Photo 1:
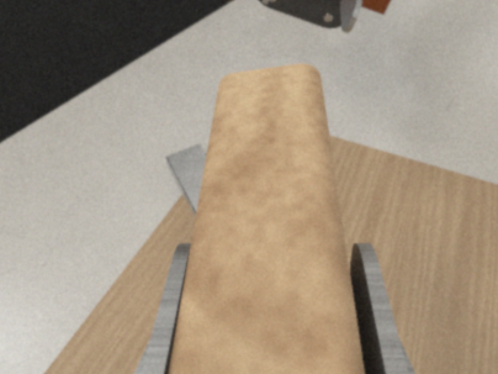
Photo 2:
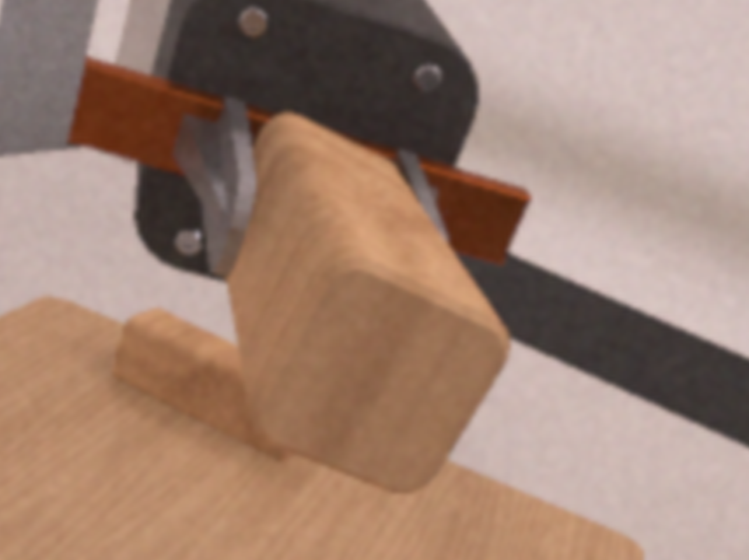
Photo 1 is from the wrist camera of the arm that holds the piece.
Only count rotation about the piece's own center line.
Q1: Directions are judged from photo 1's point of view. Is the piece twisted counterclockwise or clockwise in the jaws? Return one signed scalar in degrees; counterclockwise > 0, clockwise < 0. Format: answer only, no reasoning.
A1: 9.6
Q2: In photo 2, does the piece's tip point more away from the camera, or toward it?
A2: Toward
